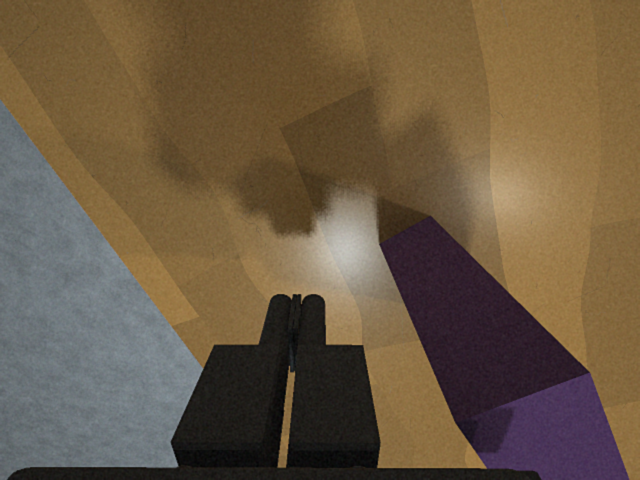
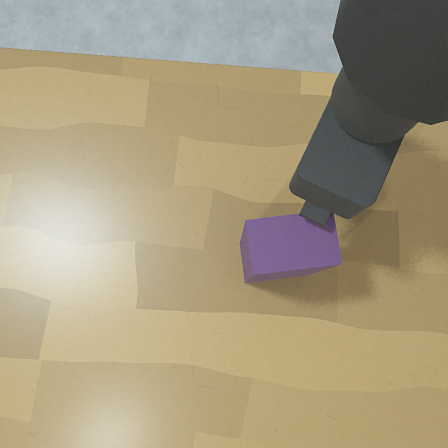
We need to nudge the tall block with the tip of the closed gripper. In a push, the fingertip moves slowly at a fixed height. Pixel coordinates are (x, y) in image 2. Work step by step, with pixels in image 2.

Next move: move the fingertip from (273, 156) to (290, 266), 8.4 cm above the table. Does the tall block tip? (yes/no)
Center of mass: (282, 252)
The push is 8.4 cm up, and the edge of the base is 1.6 cm past the center of mass.
Tipping takes table friction over about 0.2, and most tables have more.
Answer: yes
